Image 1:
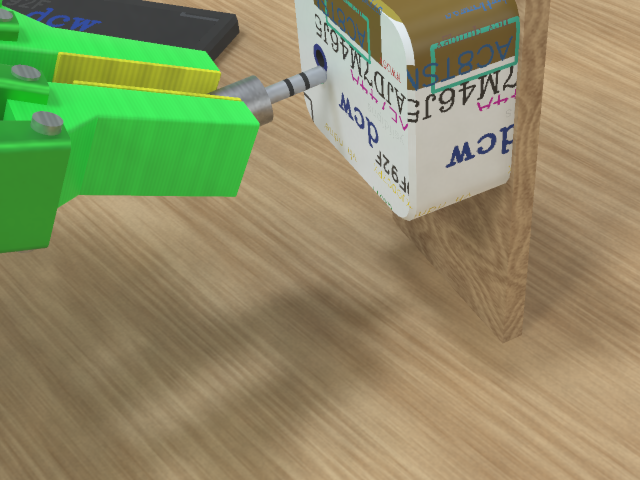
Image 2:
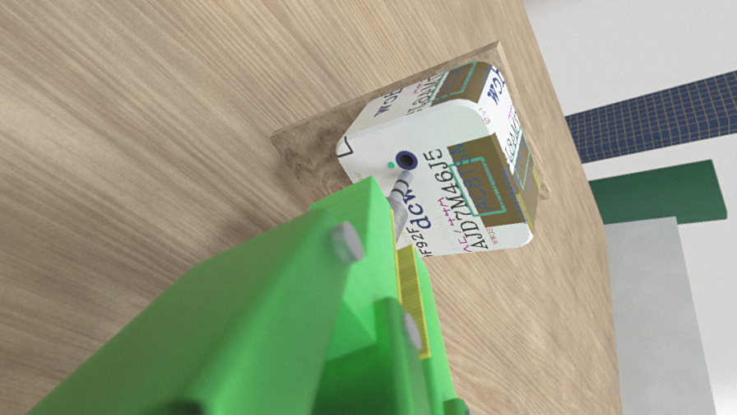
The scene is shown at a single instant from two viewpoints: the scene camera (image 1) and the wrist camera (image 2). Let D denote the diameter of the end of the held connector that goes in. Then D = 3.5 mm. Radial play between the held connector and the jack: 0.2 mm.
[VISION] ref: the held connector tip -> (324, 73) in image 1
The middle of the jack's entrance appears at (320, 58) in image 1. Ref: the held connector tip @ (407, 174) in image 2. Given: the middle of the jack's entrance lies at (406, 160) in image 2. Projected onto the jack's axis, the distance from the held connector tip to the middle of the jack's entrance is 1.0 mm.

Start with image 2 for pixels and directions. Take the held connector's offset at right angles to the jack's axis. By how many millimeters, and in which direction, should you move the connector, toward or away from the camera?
3.2 mm toward the camera
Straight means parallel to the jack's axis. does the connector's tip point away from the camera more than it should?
no
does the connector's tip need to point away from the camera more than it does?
yes
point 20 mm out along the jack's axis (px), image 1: (228, 88)
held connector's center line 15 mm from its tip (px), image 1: (256, 100)
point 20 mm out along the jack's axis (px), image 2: (379, 210)
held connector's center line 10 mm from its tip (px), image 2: (394, 200)
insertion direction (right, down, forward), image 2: [0.36, -0.65, 0.67]
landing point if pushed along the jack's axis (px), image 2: (408, 172)
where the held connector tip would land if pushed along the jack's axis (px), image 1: (328, 71)
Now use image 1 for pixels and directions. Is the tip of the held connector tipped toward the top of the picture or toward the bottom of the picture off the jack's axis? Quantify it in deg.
up, 4°
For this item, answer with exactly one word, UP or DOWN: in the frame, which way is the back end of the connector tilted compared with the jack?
DOWN
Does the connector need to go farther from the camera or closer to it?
Farther from the camera, by 2.2 mm.
